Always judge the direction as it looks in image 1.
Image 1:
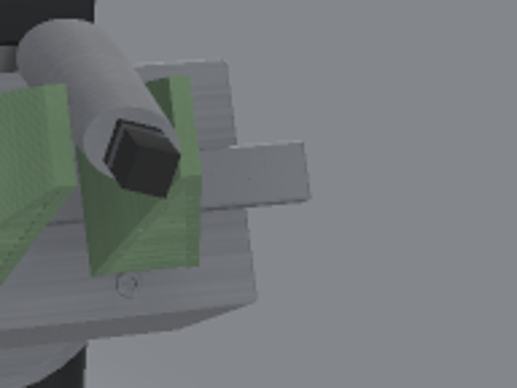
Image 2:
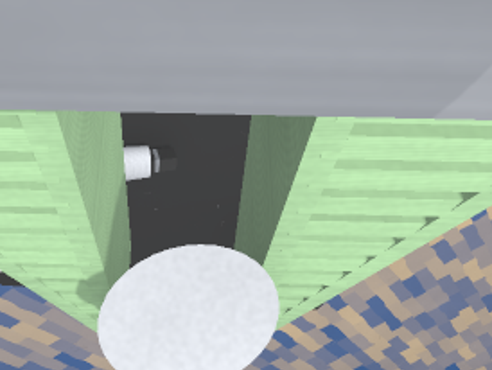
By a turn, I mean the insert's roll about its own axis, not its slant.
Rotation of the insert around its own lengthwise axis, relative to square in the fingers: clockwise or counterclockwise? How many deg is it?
clockwise, 17°

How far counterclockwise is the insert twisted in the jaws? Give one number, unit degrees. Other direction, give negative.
-17
